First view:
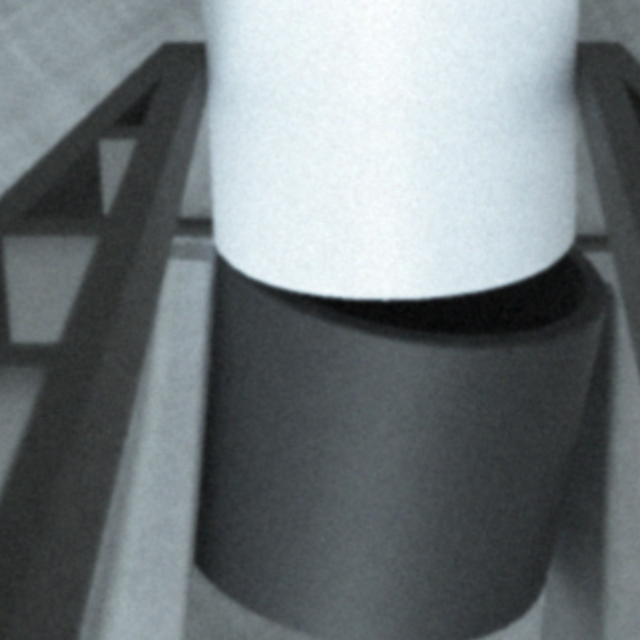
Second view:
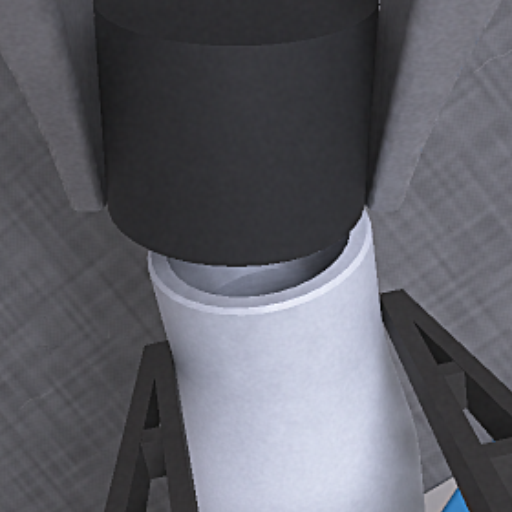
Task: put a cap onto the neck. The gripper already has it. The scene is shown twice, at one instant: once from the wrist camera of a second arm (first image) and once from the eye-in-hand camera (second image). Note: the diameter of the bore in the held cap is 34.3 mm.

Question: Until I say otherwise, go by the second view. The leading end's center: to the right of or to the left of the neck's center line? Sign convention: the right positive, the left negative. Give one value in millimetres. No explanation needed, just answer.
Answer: -2.1
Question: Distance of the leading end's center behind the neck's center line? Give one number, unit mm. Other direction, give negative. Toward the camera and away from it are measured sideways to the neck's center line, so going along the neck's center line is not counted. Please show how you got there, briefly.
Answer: The second view: leading end at (235, 199), neck at (257, 236)
The first view: leading end at (413, 255), neck at (394, 237)
Let g be the gap along the axis, d the offset away from the second view's camera, and s the offset to the right in the second view
s ≈ -2.1 mm
In the second view it looks 6.2 mm out along the axis: 0.81 g + 0.59 d = 6.2
In the first view it looks 1.7 mm out along the axis: 0.95 g - 0.32 d + 0.02 s = 1.7
Solving: g = 3.7 mm, d = 5.5 mm
Answer: 5.5
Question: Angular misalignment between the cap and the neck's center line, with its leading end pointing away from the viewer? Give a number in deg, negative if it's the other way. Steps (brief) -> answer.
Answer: If it were straight, the cap would be seen about 56° from end-on
It's seen about 61° from end-on
Its tail end leans 61 - 56 = 5° away from the viewer, so its leading end points toward the viewer
Answer: -5
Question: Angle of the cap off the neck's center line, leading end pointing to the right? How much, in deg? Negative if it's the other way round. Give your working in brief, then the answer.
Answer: Leading end at (235, 199)
30 mm back along its center line: (235, 5)
If it were straight, that would be at (199, 16)
The difference has a component of 38.3 px to the right
At about 7.42 px/mm, that's 38.3 / 7.42 = 5.2 mm
Its tail end leans asin(5.2 / 30) = 10° that way, so its leading end points to the left
Answer: -10
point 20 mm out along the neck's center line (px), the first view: (398, 433)
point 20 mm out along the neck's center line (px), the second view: (235, 121)
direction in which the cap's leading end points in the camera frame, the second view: [0.00, 0.84, 0.55]
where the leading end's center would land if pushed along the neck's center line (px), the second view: (239, 219)
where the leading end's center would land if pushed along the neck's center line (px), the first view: (413, 219)
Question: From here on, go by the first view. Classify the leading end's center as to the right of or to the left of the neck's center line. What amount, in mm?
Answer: 1.8 mm right
